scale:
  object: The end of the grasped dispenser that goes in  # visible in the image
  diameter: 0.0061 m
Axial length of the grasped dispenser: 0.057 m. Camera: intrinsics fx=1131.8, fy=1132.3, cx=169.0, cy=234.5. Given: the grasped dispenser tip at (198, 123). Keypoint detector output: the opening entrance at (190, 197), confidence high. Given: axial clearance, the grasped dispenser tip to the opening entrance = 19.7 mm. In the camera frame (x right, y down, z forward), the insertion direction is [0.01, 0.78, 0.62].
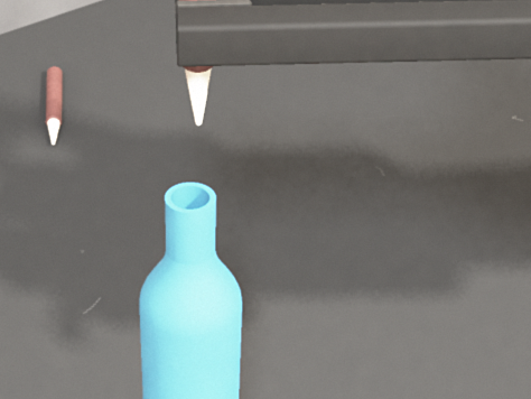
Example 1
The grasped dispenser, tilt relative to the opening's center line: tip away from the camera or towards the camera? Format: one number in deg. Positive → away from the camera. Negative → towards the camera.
0
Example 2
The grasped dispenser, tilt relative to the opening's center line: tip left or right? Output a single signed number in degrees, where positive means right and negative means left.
1
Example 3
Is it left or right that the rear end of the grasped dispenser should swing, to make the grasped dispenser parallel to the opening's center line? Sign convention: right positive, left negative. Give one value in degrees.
1
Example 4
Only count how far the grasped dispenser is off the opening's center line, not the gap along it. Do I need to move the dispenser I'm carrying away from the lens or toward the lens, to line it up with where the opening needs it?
I need to move it toward the lens.
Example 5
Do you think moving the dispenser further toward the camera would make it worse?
No
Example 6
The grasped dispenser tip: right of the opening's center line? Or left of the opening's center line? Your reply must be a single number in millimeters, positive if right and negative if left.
1.9
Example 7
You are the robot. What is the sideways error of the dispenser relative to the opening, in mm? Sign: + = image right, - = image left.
+1.9 mm
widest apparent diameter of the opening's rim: 39 px
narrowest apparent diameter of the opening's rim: 23 px
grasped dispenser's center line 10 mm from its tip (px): (198, 85)
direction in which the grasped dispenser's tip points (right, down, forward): [0.02, 0.79, 0.62]
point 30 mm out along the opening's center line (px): (190, 90)
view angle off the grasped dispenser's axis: 57°
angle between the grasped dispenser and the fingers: 90°
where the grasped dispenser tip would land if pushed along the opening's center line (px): (198, 192)
